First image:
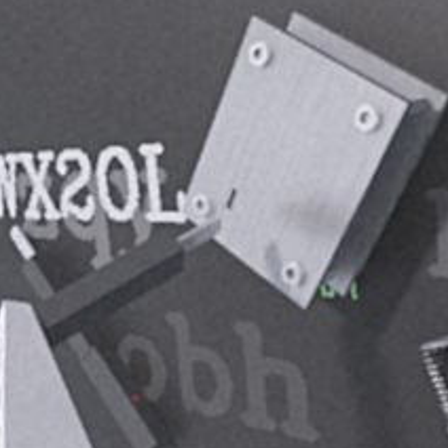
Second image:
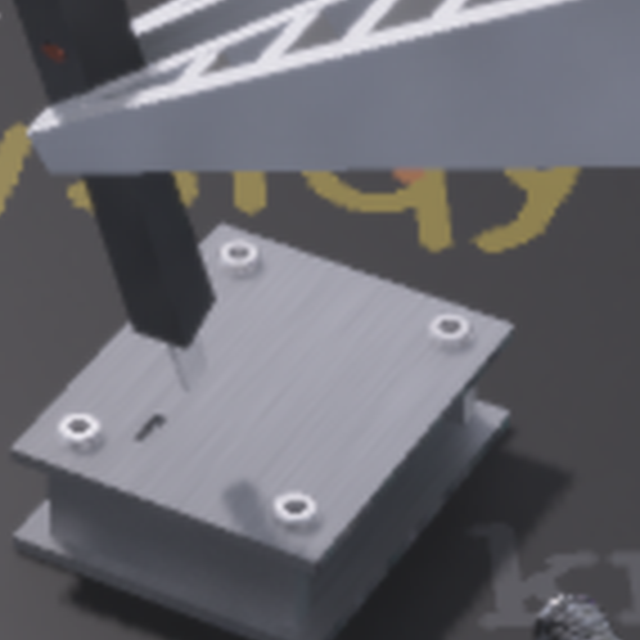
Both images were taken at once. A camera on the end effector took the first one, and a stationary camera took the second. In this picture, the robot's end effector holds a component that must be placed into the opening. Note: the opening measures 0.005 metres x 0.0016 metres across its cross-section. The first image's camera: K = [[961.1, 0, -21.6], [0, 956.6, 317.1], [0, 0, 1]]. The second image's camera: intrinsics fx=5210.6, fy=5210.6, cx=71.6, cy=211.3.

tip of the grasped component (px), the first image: (220, 222)
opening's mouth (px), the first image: (231, 198)
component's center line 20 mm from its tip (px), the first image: (145, 267)
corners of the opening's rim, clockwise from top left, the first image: (233, 187), (238, 191), (230, 210), (225, 206)
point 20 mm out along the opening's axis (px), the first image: (166, 214)
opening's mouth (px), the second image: (150, 428)
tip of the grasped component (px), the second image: (196, 379)
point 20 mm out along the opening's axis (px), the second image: (149, 286)
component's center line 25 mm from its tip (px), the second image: (153, 252)
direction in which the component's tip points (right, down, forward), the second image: [0.20, 0.56, 0.80]
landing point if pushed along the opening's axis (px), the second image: (196, 447)
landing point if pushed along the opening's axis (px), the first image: (251, 214)
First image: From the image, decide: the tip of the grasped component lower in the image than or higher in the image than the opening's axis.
lower
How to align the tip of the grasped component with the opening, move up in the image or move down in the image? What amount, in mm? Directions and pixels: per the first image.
up, 4.4 mm
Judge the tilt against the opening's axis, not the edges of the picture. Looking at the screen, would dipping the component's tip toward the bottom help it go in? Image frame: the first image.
Yes
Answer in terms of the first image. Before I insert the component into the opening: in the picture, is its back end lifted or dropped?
Dropped
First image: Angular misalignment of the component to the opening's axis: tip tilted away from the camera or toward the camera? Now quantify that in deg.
toward, 15°
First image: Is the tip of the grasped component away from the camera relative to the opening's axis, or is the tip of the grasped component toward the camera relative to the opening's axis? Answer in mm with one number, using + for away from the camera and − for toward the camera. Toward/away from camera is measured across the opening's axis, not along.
-4.2
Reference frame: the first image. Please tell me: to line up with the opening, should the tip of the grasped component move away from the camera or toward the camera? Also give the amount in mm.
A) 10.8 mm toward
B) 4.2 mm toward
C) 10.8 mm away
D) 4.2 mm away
D
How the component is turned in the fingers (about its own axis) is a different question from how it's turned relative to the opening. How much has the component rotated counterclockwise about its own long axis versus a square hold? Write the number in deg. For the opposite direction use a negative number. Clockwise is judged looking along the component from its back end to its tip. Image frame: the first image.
0
